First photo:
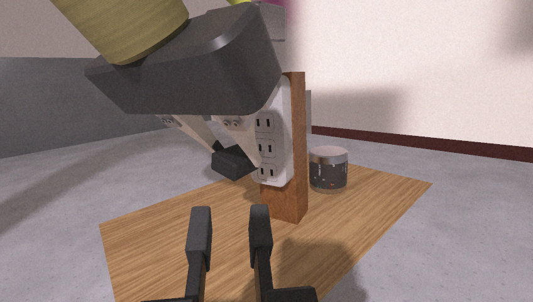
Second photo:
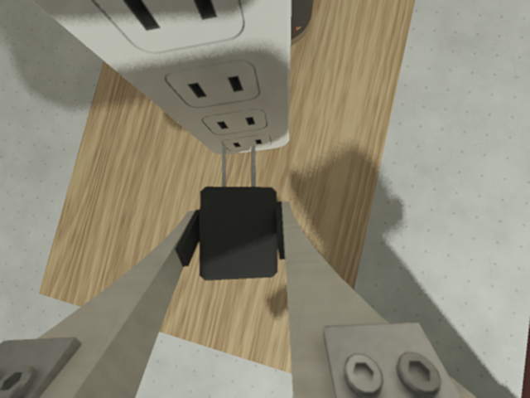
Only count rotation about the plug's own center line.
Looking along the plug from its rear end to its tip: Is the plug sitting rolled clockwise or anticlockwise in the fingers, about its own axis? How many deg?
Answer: Clockwise, 14°
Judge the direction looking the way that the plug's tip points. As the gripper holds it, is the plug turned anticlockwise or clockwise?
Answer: Clockwise
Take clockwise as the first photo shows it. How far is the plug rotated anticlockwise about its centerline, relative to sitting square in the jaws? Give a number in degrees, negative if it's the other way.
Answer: -14
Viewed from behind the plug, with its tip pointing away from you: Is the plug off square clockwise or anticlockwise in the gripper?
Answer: Clockwise
